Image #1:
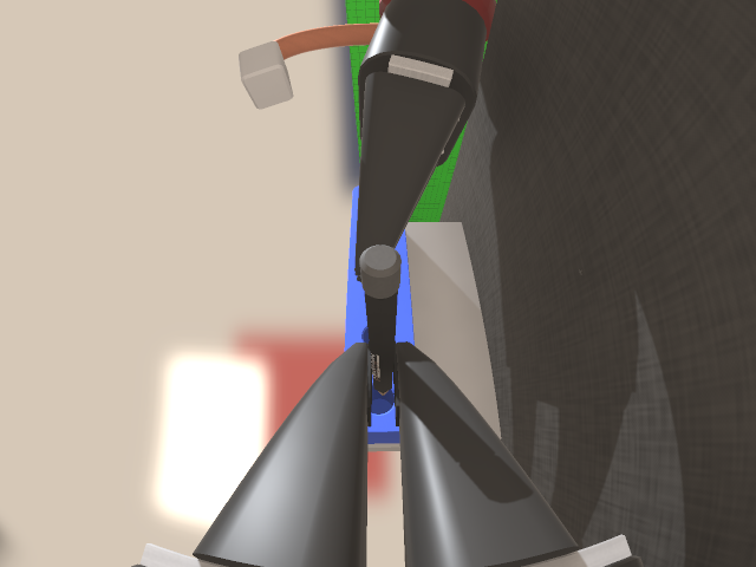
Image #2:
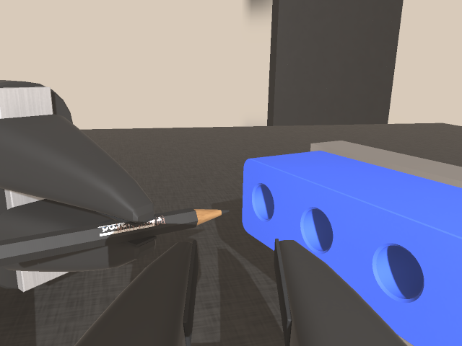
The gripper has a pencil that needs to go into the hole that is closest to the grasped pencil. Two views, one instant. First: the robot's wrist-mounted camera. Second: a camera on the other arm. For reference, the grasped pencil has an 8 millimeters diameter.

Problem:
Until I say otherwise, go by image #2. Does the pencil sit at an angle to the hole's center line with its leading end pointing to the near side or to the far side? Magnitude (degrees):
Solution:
0°

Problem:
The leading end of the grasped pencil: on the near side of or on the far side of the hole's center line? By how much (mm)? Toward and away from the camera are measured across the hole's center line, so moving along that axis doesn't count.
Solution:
3.2 mm to the far side

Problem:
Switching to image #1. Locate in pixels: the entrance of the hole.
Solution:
[378, 398]

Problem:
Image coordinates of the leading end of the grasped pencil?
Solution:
[383, 395]

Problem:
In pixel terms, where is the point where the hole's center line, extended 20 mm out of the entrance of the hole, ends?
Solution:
[377, 386]

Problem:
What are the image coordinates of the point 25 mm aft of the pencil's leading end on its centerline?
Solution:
[382, 376]

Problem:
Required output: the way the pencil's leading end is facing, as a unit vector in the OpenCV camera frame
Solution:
[0.02, 0.57, 0.82]

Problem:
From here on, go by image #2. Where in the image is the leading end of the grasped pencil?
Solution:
[228, 210]

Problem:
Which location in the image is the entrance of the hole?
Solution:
[262, 202]

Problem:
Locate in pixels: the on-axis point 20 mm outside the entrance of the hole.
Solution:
[221, 209]

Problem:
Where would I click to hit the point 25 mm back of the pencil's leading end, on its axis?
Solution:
[172, 221]

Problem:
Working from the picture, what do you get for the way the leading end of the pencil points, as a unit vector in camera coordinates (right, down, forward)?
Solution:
[0.87, -0.11, 0.49]

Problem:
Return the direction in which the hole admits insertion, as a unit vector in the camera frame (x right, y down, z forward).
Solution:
[0.87, -0.11, 0.49]

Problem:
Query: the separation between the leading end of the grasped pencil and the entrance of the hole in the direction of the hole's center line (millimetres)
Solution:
15.3

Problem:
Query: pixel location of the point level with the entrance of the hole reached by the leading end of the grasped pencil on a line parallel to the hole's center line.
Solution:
[259, 205]

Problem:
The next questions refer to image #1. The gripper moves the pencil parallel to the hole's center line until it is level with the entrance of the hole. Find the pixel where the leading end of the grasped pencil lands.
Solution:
[383, 403]
